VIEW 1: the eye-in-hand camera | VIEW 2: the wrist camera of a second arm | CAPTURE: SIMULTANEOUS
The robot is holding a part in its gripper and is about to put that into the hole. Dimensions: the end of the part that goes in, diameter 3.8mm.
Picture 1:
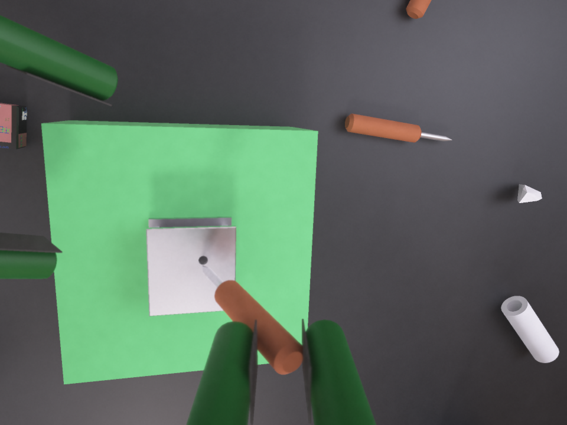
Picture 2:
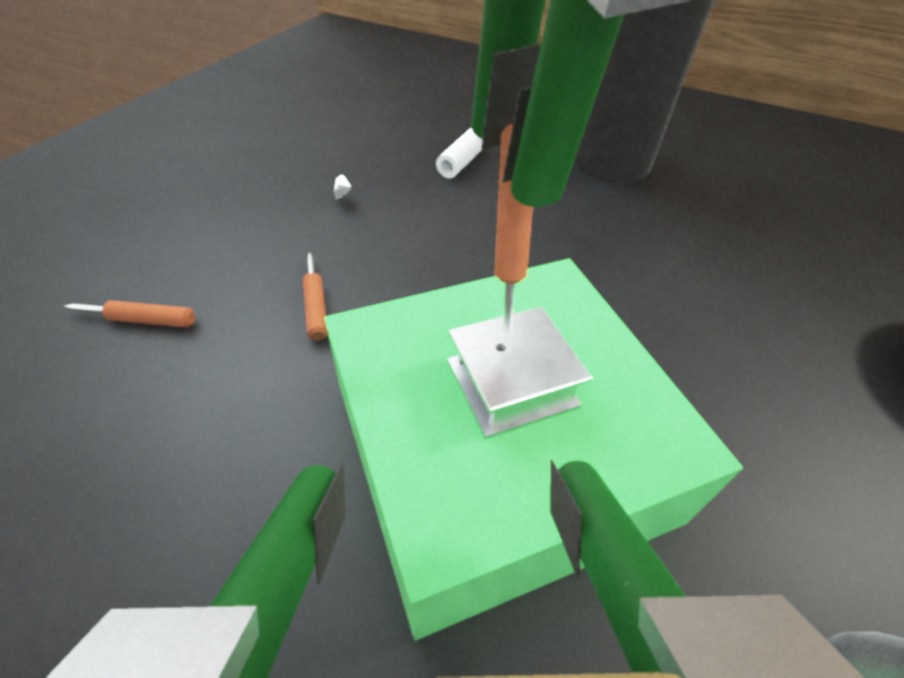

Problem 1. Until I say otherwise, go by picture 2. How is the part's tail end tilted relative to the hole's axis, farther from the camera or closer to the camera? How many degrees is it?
farther, 18°
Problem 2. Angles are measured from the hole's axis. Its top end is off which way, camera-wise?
Away from the camera.
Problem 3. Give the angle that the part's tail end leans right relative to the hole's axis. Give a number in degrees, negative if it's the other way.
-5
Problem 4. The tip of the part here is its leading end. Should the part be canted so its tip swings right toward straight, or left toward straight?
Left
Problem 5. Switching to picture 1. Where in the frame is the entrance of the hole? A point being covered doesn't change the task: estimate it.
(203, 260)
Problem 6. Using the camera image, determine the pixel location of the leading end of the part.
(202, 265)
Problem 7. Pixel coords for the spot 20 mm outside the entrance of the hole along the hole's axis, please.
(206, 276)
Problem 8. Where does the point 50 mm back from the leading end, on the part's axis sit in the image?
(254, 321)
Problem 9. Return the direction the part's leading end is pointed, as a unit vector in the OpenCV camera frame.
[-0.52, -0.30, 0.80]
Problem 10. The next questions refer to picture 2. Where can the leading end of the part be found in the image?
(506, 342)
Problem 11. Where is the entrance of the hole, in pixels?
(500, 347)
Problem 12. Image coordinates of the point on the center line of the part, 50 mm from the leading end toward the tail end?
(514, 210)
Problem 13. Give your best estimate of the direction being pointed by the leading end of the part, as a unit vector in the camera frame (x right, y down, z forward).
[-0.01, 0.87, 0.49]
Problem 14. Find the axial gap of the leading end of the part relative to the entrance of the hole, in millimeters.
3 mm
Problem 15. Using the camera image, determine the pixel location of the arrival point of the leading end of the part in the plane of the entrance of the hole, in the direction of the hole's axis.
(505, 347)
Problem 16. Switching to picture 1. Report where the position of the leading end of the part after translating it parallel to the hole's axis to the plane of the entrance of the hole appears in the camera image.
(201, 263)
